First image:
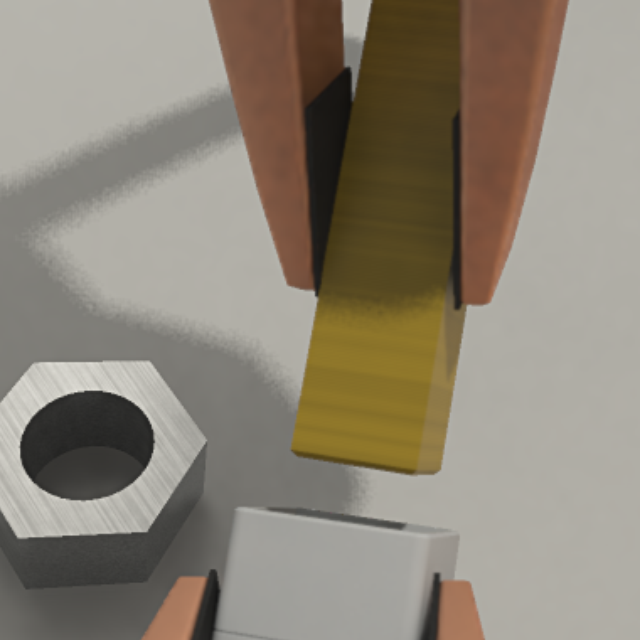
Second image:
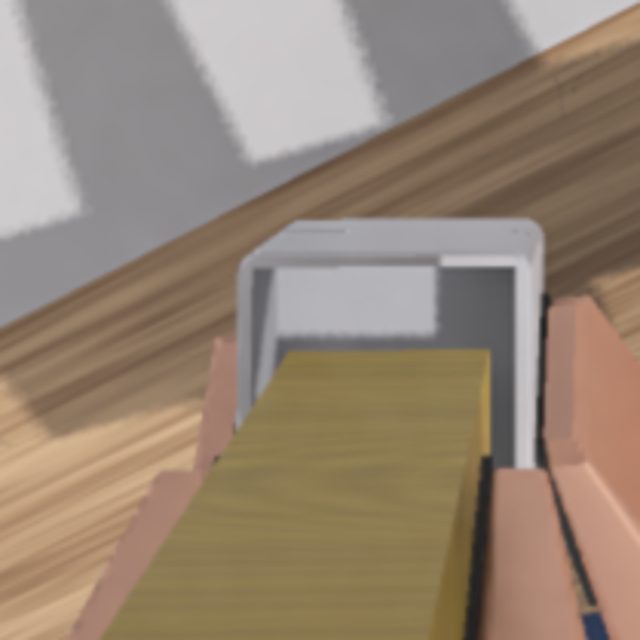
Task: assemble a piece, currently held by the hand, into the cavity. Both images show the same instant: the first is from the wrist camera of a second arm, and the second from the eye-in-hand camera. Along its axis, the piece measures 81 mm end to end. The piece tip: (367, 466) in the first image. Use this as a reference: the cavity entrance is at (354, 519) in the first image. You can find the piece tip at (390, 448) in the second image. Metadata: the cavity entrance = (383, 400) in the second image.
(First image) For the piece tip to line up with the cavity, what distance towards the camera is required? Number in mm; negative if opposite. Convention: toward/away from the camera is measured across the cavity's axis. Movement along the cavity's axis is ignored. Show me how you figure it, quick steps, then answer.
The first image: tip at (367, 466), cavity at (354, 519)
The second image: tip at (390, 448), cavity at (383, 400)
Let g be the gap along the axis, d the offset away from the first image's camera, and s the offset to the right in the first image
s ≈ 0.7 mm
In the first image it looks 6.6 mm out along the axis: 1.0 g + 0.04 d = 6.6
In the second image it looks 2.4 mm across the axis (right is positive): -0.7 d + 0.71 s = 2.4
Solving: g = 6.7 mm, d = -2.7 mm
Final answer: -2.7
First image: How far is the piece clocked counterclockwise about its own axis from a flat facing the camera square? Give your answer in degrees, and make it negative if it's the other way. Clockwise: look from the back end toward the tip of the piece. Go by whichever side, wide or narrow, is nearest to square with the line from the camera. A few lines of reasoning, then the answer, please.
Across its tip, its midline runs from (313, 457) to (422, 475)
Square to the camera, that would run from (311, 457) to (423, 474)
So it's rolled about 14° clockwise
Final answer: -14
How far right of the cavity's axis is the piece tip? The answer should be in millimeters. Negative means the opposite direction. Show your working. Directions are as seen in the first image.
Tip at (367, 466), cavity at (354, 519)
Gap along the axis ≈ 6.7 mm
Pushed straight in, it lands at (359, 521)
Its miss has a component of 5.5 px right
Scale that way ≈ 8.07 px/mm
Offset = 5.5 / 8.07 = 0.7 mm
Final answer: 0.7
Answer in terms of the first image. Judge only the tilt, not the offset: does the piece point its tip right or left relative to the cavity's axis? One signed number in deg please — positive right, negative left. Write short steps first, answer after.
Tip at (367, 466)
50 mm back along its center line: (432, 82)
If it were straight, that would be at (425, 85)
The difference has a component of 6.5 px right
At about 7.61 px/mm, that's 6.5 / 7.61 = 0.9 mm
Its back end leans asin(0.9 / 50) = 1° that way, so its tip points left
Final answer: -1
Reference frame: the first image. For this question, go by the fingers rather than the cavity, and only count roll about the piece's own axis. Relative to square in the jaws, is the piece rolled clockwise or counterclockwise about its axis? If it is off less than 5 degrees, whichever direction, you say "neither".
neither
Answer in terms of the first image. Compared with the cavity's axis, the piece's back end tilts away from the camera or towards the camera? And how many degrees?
2 degrees towards
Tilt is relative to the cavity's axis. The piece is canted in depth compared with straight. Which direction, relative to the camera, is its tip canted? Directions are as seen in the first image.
Away from the camera
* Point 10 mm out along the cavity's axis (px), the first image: (366, 439)
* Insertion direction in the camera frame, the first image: [-0.13, 0.97, -0.20]
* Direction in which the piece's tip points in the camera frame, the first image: [-0.15, 0.97, -0.16]
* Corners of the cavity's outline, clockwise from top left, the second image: (252, 267), (516, 266), (516, 534), (249, 536)
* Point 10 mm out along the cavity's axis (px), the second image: (368, 425)
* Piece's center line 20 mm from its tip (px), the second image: (365, 519)
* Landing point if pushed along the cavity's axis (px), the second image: (399, 430)
